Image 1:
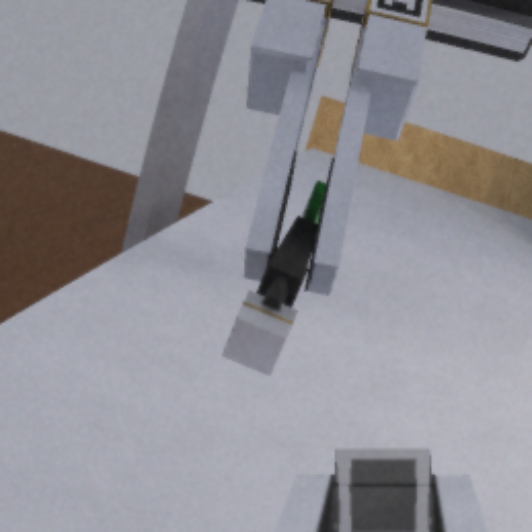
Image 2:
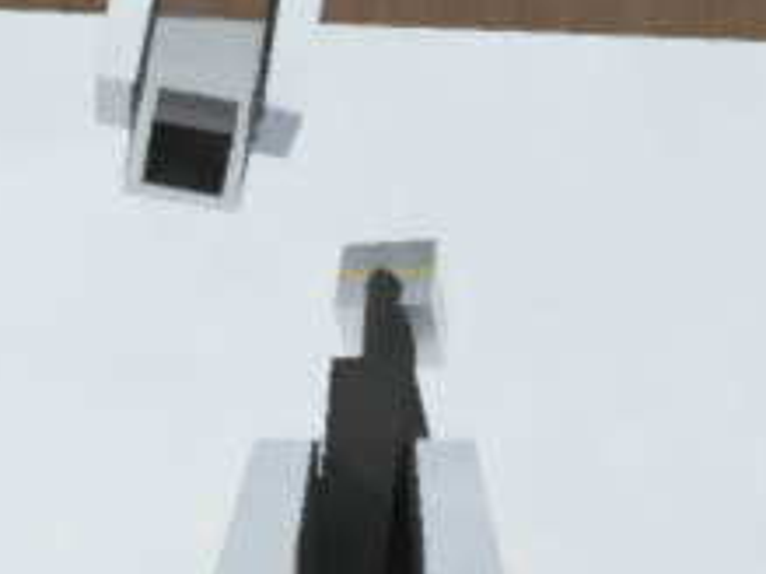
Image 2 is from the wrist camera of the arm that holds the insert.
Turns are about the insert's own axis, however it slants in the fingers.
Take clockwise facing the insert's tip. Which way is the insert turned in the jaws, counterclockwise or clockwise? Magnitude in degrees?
Clockwise, 9.6°
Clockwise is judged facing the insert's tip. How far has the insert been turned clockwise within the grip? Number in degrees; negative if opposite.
9.6
